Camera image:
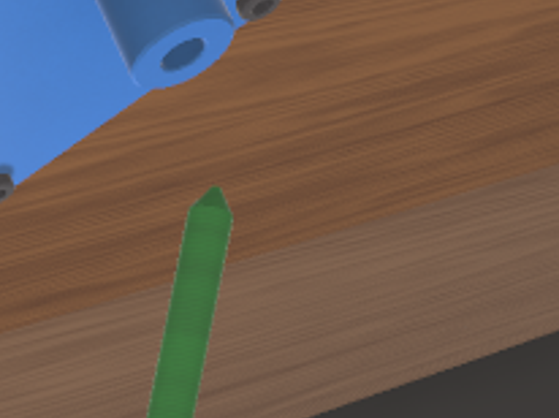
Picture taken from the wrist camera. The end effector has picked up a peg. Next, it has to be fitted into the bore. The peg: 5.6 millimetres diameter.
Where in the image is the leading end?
(216, 187)
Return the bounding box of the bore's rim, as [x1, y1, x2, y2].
[162, 39, 205, 70]
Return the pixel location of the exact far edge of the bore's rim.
(188, 65)
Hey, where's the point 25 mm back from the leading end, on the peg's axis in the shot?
(176, 387)
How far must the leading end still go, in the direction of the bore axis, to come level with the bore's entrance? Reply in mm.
17 mm
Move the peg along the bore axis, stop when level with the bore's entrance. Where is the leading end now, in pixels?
(161, 71)
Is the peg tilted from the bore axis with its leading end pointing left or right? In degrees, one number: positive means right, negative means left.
35
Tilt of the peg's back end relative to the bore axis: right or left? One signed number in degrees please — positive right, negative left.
-35
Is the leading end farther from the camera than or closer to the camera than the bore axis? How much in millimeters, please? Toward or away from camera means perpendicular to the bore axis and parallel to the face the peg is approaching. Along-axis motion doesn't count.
farther, 1 mm
